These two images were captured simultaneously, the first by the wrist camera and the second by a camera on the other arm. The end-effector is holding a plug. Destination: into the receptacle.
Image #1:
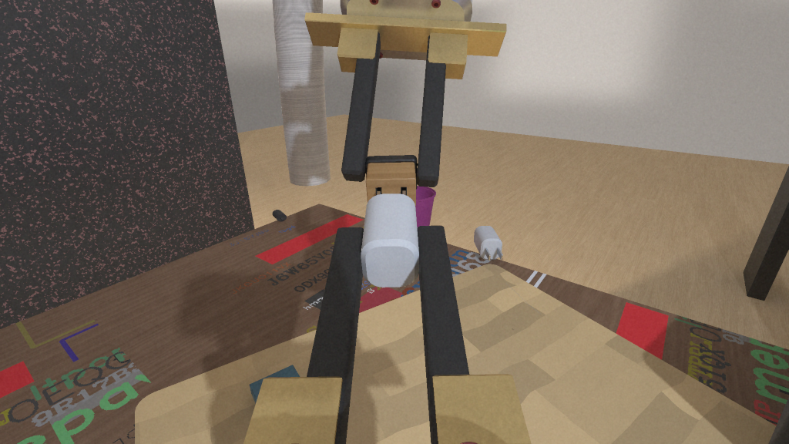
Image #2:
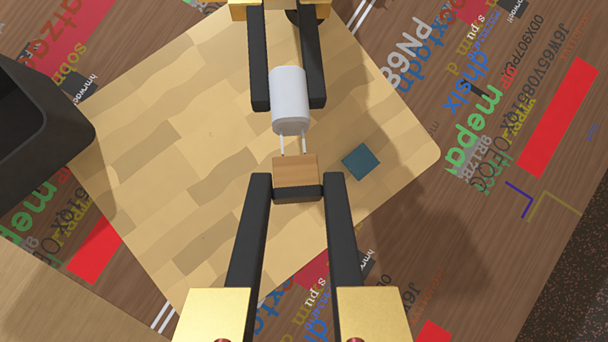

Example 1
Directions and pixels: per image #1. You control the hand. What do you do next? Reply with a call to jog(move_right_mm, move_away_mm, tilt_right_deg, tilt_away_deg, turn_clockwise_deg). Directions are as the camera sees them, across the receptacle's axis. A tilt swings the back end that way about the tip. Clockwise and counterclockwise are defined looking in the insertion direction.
jog(-0.1, 0.3, 0, 0, 0)
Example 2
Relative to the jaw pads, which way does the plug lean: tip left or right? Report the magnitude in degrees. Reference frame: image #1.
0 degrees
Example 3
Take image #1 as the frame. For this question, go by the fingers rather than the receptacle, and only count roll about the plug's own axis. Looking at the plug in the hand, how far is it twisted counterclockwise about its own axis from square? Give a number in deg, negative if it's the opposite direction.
0
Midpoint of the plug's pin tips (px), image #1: (391, 195)
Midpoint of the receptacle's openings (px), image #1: (391, 193)
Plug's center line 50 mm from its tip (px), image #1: (390, 263)
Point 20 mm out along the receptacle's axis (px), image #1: (390, 216)
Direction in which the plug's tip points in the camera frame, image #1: [0.00, -0.59, 0.81]
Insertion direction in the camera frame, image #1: [0.00, -0.59, 0.81]
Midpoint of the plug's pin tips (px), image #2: (293, 155)
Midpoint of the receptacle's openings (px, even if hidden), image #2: (294, 159)
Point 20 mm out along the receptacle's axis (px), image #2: (291, 127)
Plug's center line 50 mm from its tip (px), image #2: (287, 79)
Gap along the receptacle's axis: 2.4 mm
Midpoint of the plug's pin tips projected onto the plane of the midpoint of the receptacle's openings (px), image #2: (294, 159)
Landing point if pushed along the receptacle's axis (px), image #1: (391, 193)
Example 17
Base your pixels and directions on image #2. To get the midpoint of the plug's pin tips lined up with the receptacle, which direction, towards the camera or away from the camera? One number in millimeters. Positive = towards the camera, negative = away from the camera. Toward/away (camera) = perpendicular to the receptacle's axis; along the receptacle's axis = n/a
-0.3
